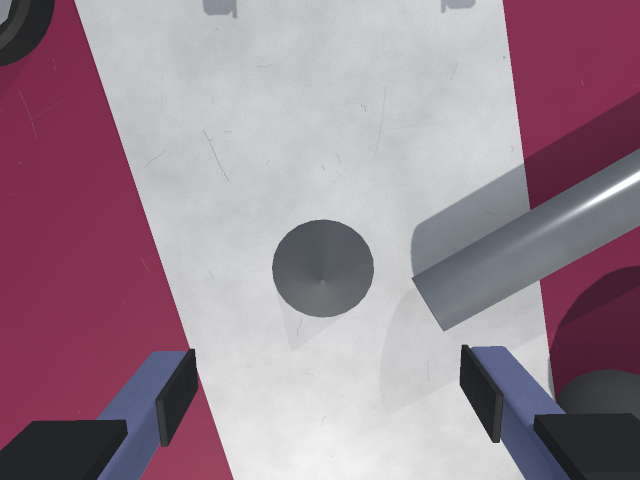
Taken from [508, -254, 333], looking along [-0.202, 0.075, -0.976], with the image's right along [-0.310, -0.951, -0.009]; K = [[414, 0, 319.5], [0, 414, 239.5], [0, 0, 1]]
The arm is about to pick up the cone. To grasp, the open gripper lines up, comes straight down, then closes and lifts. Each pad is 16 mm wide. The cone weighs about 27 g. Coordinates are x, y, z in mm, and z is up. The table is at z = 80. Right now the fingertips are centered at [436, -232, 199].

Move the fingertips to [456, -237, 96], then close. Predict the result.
A finger catches its edge, and pushes it aside.

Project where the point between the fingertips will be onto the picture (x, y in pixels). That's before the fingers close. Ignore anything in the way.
[323, 245]
